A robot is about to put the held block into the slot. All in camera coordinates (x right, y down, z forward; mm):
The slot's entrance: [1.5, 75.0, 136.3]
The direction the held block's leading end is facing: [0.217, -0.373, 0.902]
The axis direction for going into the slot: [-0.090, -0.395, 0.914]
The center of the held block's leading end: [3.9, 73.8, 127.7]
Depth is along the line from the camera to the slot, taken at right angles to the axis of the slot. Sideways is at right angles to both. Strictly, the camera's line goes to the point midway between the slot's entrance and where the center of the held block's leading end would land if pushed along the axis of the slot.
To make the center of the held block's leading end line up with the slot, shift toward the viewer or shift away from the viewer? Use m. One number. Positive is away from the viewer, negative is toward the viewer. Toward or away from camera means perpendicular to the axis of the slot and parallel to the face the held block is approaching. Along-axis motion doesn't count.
0.004

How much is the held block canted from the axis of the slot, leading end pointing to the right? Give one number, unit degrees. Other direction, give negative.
18

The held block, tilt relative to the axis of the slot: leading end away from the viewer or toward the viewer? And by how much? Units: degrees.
3° away

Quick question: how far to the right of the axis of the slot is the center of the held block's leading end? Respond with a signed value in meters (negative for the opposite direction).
0.002
